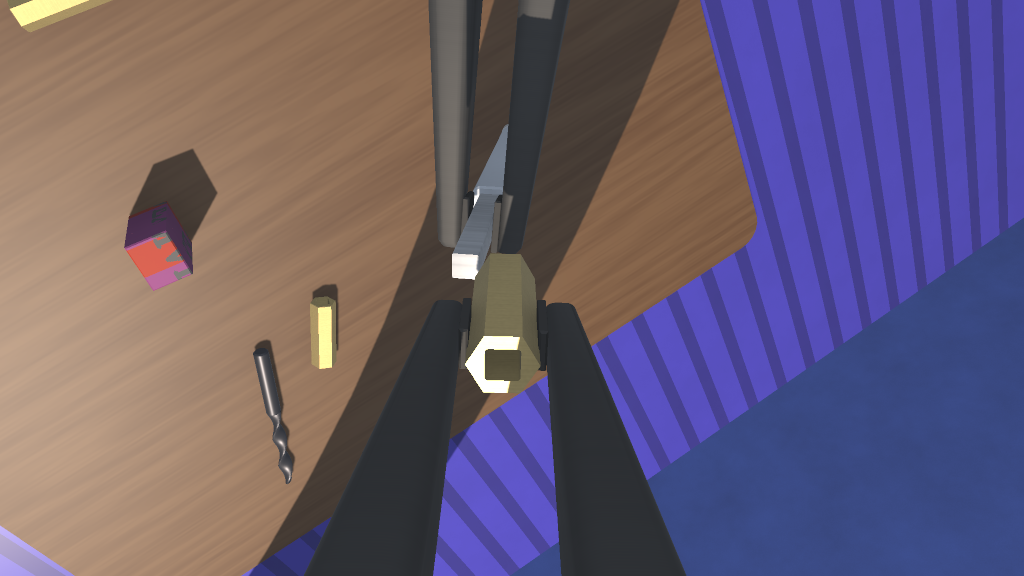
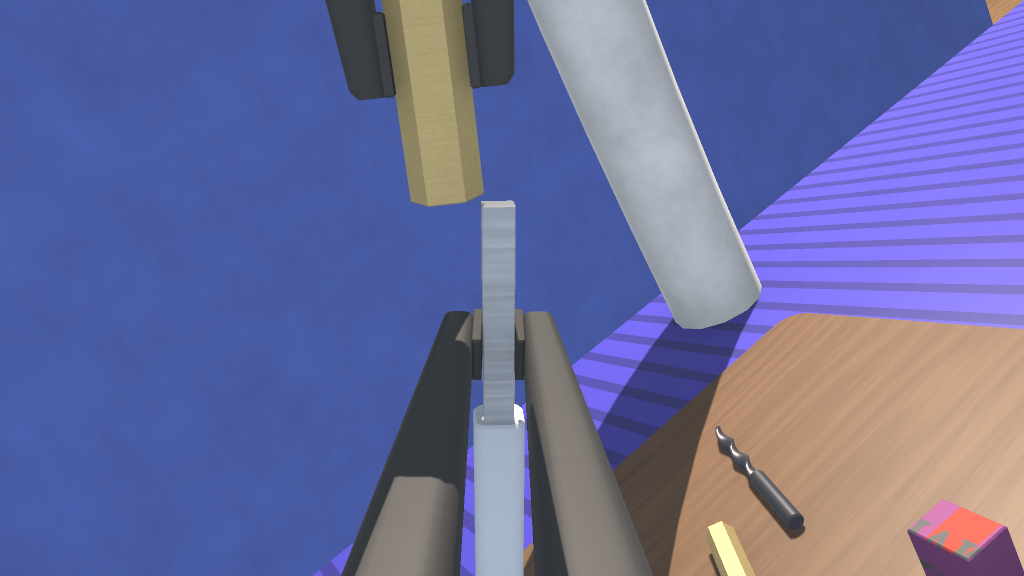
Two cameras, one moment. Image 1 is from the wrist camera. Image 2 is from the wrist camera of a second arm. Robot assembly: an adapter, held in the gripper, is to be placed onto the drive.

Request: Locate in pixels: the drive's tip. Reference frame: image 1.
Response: [465, 266]
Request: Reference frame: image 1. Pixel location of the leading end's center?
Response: [504, 277]
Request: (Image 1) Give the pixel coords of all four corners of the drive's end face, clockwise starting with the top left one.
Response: [451, 253], [478, 255], [478, 279], [452, 277]
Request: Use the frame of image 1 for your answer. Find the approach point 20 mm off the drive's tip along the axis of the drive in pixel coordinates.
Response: [449, 304]
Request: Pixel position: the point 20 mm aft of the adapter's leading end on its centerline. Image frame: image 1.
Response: [503, 316]
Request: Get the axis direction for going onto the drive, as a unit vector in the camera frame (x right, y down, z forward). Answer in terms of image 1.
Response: [0.11, -0.43, 0.90]
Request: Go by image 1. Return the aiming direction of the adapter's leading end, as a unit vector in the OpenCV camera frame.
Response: [0.00, -0.42, 0.91]
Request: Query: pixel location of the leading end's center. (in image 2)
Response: [447, 198]
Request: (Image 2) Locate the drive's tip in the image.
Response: [498, 204]
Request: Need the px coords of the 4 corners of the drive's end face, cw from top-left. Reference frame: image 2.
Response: [480, 201], [513, 200], [515, 207], [481, 207]
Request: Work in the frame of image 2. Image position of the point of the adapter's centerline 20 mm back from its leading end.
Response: [433, 91]
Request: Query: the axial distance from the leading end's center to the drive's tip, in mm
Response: 1
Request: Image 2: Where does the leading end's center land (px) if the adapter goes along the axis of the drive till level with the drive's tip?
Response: [447, 202]
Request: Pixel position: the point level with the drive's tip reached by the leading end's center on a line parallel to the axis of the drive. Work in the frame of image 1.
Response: [505, 275]
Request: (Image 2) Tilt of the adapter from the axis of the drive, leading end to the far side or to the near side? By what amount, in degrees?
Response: 1° to the far side
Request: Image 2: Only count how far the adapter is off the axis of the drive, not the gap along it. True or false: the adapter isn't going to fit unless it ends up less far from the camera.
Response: True
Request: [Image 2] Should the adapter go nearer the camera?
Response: Yes
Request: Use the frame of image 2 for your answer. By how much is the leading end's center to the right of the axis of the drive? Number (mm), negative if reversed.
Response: -10
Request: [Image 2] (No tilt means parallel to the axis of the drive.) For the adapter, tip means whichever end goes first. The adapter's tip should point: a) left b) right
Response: a
